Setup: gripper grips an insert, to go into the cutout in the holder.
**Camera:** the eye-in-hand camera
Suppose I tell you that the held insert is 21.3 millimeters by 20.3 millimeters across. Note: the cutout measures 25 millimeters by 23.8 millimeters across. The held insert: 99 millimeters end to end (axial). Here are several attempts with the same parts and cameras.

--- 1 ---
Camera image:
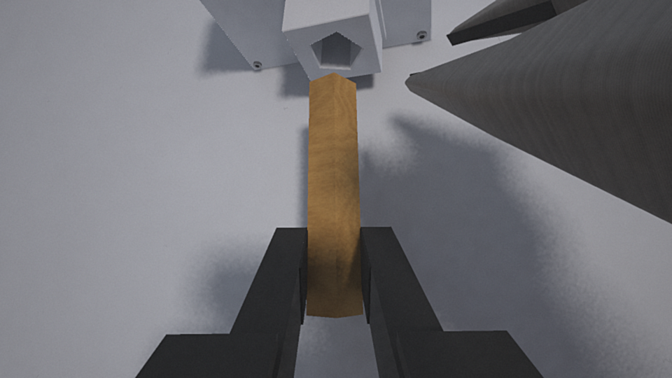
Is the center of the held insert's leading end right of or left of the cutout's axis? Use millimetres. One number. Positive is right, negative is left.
-0.9
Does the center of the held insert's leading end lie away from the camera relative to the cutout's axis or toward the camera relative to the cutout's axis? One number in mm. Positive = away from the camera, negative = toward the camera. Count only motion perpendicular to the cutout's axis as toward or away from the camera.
-2.0
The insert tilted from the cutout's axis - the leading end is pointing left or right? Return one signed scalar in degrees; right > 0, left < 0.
-3
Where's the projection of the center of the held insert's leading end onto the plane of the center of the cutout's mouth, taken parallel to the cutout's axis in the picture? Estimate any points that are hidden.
(334, 50)

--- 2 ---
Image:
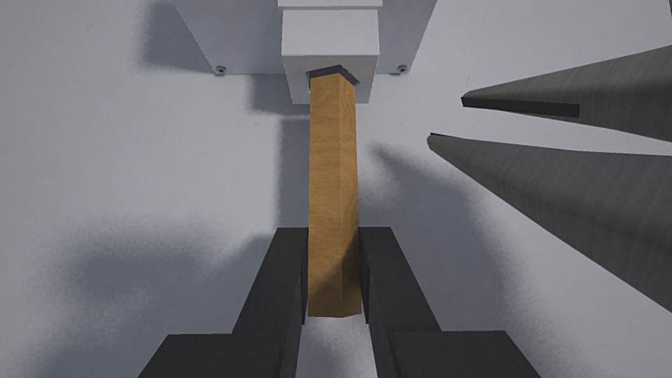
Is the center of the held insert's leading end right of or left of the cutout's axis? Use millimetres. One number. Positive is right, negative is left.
0.0
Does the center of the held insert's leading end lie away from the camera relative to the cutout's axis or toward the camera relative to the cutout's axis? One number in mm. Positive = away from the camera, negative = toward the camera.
0.0
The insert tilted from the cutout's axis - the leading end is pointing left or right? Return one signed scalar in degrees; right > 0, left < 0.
0
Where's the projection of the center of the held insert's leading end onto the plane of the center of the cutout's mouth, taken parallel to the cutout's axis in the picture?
(330, 82)

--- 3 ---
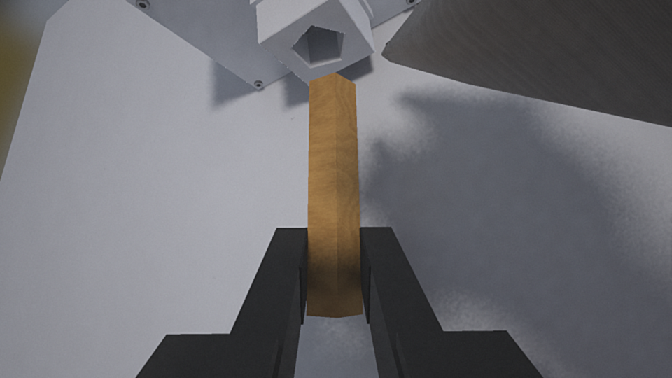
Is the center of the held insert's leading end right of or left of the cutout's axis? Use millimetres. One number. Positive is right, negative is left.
3.1
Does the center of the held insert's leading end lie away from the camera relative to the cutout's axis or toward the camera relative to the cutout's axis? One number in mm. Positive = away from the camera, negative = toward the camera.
6.3
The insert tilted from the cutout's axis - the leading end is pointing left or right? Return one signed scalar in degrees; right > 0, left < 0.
7
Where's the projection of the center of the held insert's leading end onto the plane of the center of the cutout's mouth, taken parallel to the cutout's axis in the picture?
(327, 57)

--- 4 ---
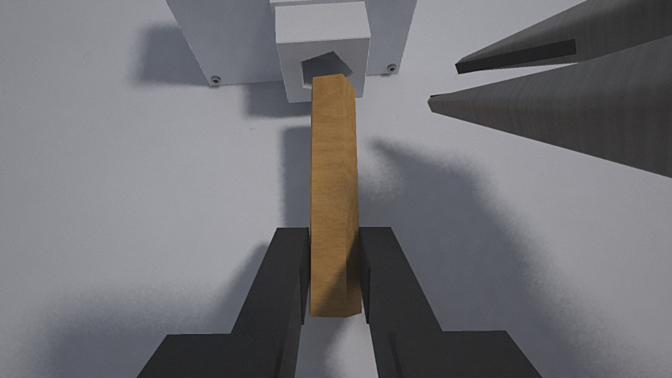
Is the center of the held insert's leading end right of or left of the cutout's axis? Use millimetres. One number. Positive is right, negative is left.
2.4
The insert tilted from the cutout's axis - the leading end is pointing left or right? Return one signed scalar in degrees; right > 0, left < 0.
5
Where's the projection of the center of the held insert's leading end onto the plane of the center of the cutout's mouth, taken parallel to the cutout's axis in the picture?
(329, 73)
